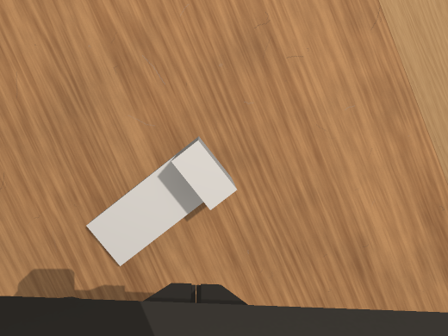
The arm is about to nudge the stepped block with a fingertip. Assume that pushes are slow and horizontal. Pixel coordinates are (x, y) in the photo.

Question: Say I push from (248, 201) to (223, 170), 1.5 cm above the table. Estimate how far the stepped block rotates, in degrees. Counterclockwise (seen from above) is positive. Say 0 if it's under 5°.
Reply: 24
